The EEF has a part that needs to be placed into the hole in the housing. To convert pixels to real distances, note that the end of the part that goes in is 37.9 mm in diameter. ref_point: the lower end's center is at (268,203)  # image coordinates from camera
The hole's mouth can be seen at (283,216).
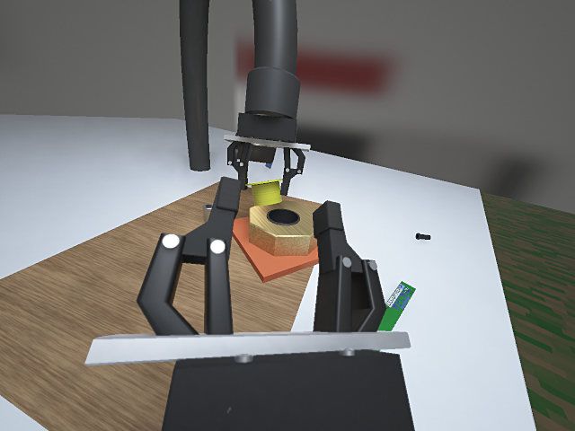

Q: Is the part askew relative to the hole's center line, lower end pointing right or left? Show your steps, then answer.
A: Lower end at (268,203)
20 mm back along its center line: (266,188)
If it were straight, that would be at (269,189)
The difference has a component of 3.6 px left
At about 0.75 px/mm, that's 3.6 / 0.75 = 4.8 mm
Its top leans asin(4.8 / 20) = 14° that way, so its lower end points right
Answer: right

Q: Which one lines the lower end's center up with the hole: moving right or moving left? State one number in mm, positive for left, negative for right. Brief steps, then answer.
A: Lower end at (268,203), hole at (283,216)
Gap along the axis ≈ 9.7 mm
Pushed straight in, it lands at (268,209)
Its miss has a component of 16.0 px left
Scale that way ≈ 0.74 px/mm
Offset = 16.0 / 0.74 = 21.6 mm
Answer: -21.6

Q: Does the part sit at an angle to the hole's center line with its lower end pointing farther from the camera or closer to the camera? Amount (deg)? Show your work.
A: If it were straight, the part would be seen about 66° from end-on
It's seen about 83° from end-on
Its top leans 83 - 66 = 17° farther from the camera, so its lower end points closer to the camera
Answer: 17° closer
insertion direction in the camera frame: [-0.10, 0.88, 0.46]
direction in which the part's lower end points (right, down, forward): [0.15, 0.97, 0.19]
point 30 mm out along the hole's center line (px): (285,195)
